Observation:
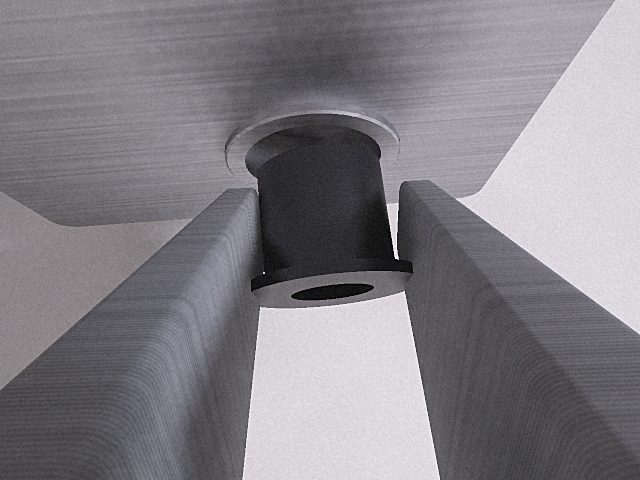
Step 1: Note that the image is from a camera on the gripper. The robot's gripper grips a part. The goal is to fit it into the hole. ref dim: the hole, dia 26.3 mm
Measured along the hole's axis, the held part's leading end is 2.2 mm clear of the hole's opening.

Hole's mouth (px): [313, 161]
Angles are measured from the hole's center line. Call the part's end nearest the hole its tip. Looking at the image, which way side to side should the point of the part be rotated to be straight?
Right
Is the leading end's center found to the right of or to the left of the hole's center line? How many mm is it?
Right, 0.9 mm
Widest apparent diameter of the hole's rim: 136 px
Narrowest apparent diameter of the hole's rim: 64 px
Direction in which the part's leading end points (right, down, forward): [-0.11, -0.95, 0.28]
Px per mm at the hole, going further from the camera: 2.4
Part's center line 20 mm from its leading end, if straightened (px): [326, 273]
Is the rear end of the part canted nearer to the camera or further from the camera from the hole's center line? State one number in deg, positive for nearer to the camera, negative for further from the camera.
-1.9
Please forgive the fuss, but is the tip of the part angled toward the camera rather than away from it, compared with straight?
Yes
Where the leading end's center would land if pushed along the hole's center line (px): [318, 163]
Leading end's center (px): [318, 173]
